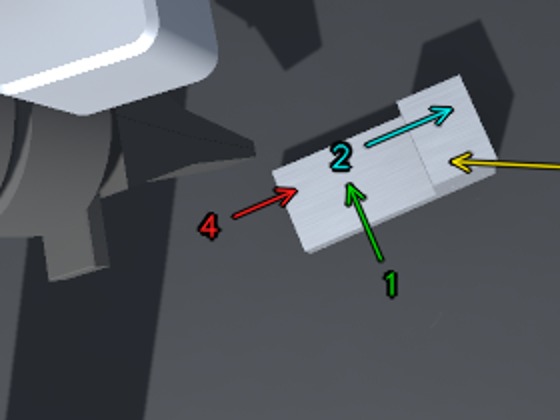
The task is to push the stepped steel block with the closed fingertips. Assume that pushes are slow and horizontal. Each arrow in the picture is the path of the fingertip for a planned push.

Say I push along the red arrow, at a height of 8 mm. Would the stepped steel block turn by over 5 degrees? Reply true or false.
false
